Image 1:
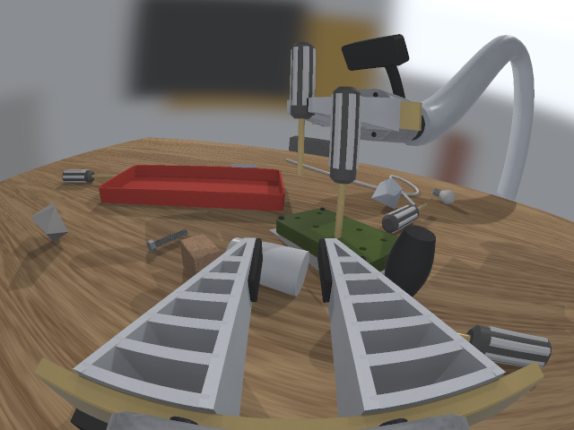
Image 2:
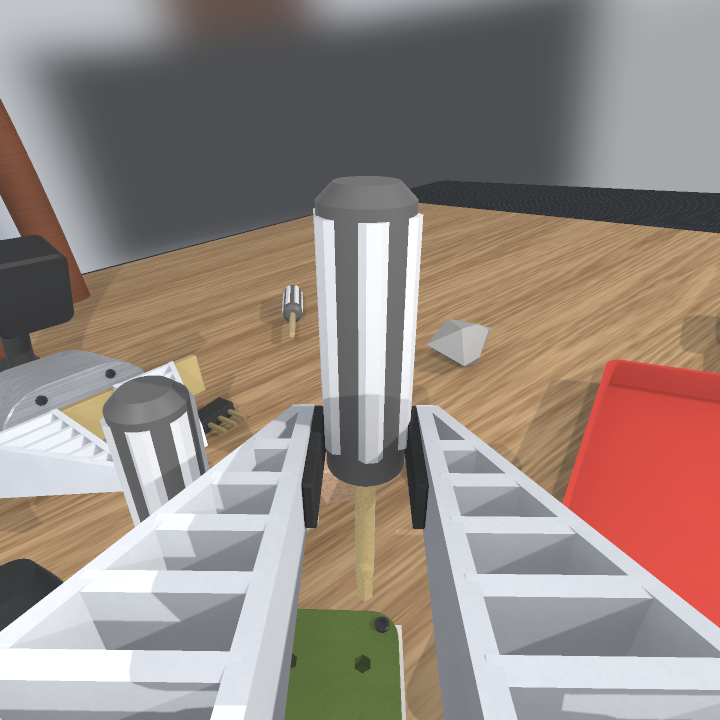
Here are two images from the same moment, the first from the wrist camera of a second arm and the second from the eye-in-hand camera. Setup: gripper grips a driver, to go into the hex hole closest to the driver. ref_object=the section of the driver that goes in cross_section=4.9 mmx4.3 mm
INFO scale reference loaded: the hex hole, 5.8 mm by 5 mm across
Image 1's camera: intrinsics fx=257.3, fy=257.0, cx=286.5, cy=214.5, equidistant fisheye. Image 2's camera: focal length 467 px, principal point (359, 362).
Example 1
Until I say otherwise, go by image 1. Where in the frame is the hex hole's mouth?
(297, 217)

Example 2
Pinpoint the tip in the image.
(300, 174)

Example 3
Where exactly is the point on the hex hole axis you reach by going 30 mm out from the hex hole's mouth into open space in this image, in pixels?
(299, 182)

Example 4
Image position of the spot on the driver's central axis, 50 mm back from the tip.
(301, 112)

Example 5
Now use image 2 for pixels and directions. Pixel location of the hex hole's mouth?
(362, 663)

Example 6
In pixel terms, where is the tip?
(364, 594)

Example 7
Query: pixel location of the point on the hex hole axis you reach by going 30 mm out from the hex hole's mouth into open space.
(362, 604)

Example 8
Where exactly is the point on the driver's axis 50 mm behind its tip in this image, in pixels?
(365, 452)

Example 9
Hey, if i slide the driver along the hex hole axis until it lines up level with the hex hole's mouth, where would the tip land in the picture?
(364, 667)

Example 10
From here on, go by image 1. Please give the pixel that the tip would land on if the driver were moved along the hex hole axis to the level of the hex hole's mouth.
(298, 217)

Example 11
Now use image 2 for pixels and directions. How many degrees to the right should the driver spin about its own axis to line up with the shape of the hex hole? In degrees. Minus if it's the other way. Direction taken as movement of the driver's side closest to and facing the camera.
-1

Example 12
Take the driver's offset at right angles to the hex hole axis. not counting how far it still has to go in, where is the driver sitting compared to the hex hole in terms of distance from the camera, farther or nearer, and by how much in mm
nearer, 1 mm

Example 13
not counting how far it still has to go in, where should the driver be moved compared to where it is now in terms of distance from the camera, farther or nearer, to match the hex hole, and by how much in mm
farther, 1 mm

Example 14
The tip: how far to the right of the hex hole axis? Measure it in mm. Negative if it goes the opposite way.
1

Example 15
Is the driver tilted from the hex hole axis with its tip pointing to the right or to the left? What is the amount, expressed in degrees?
0°
